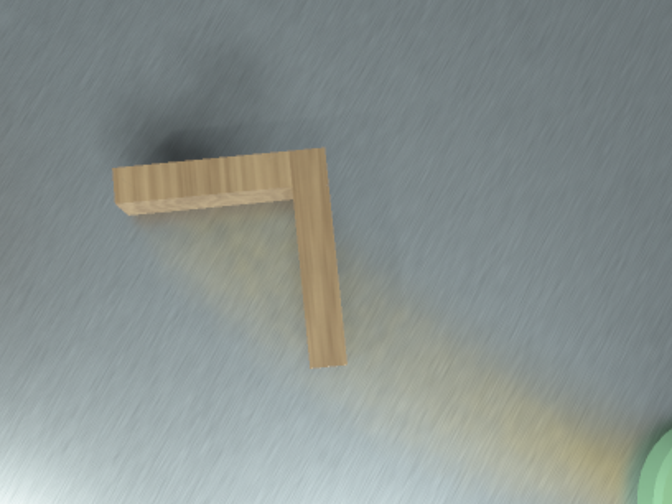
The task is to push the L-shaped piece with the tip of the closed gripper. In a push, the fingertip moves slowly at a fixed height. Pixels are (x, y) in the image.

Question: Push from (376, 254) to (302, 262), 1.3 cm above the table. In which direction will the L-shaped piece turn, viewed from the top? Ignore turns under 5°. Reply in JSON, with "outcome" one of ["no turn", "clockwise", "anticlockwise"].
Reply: {"outcome": "clockwise"}

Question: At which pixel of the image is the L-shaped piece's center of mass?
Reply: (267, 226)

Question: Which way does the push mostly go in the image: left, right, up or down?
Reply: left
